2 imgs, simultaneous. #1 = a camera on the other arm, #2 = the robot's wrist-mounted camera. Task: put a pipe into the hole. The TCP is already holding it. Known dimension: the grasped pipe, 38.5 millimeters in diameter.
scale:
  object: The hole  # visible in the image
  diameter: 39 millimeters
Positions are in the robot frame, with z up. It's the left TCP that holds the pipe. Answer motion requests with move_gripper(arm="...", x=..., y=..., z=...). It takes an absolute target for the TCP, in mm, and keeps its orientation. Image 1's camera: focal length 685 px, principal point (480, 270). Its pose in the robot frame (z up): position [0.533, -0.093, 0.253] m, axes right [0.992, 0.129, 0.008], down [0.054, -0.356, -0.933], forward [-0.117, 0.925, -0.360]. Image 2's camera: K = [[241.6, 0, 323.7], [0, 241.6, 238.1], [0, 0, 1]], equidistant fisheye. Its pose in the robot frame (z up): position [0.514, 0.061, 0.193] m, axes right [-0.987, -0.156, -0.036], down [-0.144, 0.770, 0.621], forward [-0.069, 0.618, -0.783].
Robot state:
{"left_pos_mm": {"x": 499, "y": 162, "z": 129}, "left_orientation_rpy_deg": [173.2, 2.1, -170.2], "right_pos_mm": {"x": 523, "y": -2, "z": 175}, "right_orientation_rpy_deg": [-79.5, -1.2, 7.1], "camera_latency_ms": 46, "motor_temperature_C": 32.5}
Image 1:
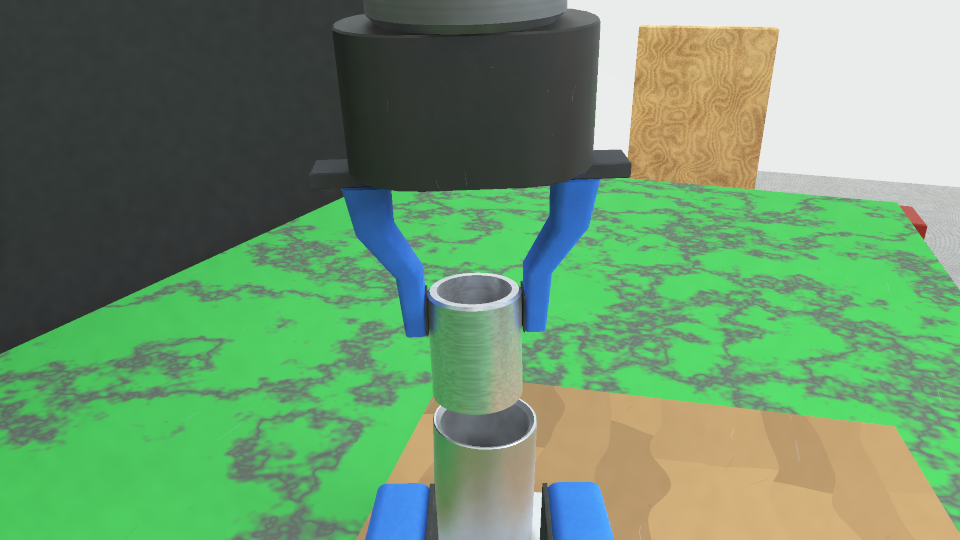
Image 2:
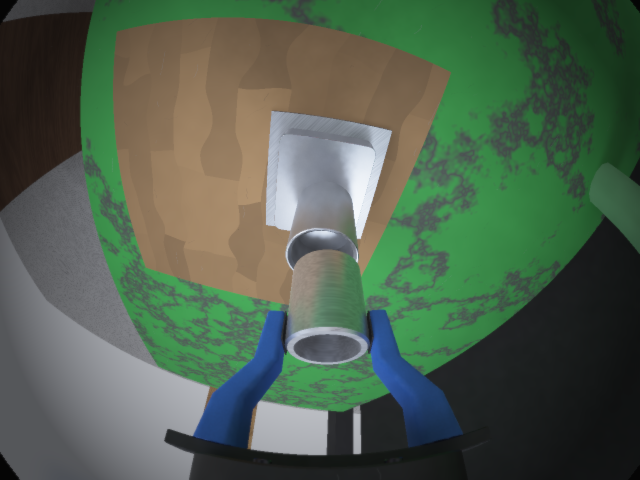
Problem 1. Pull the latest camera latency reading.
46 ms
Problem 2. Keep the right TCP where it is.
move_gripper(arm="right", x=523, y=-2, z=175)
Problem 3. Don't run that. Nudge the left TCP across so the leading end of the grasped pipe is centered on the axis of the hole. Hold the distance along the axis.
move_gripper(arm="left", x=502, y=163, z=129)
